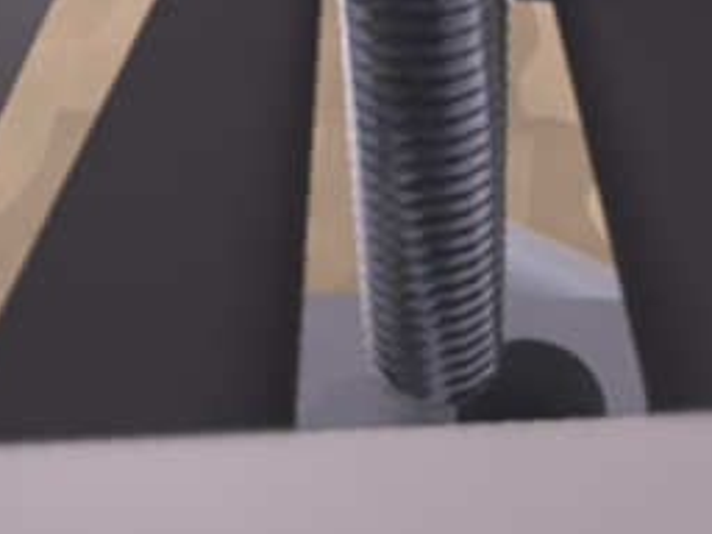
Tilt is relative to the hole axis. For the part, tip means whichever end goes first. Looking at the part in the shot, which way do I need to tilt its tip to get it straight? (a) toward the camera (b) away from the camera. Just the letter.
b
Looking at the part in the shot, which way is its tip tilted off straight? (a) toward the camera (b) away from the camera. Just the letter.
a
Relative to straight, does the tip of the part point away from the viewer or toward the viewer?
toward
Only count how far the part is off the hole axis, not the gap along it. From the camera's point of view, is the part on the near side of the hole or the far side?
The far side.
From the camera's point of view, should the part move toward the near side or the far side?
Toward the near side.
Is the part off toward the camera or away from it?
away
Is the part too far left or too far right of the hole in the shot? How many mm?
Left, 14 mm
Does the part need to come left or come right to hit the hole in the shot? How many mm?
Right, 14 mm
